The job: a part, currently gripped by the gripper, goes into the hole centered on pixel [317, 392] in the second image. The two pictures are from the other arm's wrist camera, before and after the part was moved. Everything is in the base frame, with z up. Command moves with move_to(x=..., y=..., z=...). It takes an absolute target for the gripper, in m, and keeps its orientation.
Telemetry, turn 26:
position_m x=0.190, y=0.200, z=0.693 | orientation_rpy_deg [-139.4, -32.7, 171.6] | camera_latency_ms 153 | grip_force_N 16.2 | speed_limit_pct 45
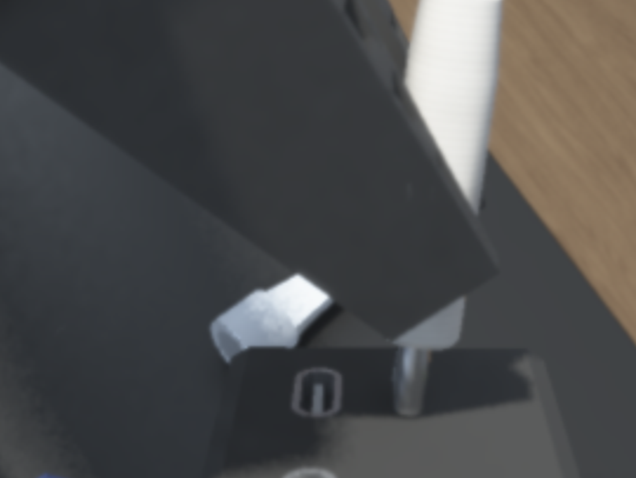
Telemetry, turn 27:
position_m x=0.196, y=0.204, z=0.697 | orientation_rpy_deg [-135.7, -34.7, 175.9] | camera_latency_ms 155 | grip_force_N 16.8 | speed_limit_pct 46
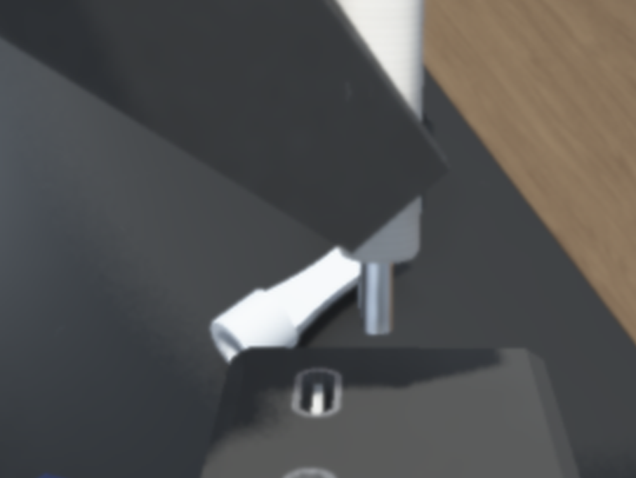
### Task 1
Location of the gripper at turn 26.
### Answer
x=0.190, y=0.200, z=0.693
